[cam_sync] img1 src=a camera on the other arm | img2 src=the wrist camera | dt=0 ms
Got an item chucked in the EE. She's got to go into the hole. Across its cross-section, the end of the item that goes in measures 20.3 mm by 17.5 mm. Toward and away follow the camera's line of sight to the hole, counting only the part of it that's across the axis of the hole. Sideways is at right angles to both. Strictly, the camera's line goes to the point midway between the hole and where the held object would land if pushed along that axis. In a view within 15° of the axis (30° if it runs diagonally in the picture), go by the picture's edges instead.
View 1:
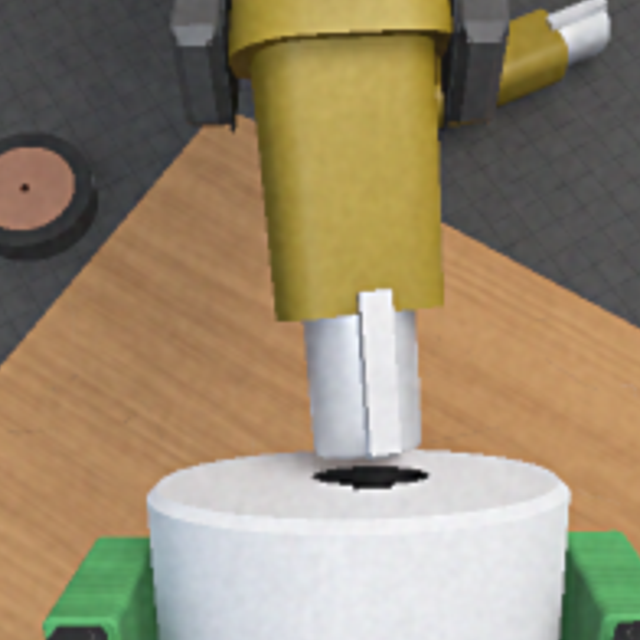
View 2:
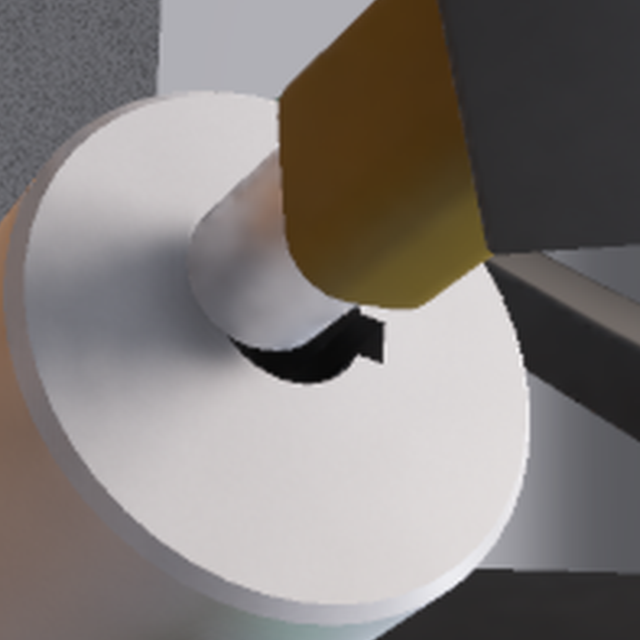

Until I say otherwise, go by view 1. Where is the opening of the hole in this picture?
(370, 475)
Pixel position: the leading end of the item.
(368, 448)
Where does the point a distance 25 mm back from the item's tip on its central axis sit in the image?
(356, 285)
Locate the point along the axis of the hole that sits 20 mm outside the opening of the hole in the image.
(370, 342)
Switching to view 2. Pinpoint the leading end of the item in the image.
(257, 277)
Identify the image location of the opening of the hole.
(290, 307)
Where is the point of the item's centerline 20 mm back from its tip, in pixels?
(355, 194)
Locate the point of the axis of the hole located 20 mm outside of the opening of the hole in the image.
(383, 216)
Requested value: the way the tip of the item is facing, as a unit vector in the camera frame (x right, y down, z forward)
[-0.59, 0.48, 0.64]
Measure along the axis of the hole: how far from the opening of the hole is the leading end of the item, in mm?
3.4 mm
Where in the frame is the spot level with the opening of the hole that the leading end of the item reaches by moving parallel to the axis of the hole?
(243, 292)
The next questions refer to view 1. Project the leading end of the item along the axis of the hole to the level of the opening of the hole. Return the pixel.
(368, 469)
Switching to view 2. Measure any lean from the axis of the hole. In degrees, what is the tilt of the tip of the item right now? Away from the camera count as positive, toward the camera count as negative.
+3°
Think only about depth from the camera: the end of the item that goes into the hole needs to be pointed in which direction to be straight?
Toward the camera
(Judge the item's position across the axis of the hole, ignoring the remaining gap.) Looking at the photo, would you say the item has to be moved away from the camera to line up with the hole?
Yes
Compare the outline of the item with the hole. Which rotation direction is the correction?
Clockwise
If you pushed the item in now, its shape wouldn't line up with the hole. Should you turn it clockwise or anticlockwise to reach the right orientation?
Turn it clockwise.
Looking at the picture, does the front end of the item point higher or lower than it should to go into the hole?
higher
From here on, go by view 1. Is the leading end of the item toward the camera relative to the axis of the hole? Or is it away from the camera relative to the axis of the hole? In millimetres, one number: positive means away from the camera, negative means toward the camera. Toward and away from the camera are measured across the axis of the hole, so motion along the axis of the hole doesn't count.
5.8
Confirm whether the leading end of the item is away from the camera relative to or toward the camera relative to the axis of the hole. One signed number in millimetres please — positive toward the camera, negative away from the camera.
-5.8
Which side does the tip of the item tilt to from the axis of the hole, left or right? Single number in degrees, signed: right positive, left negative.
4
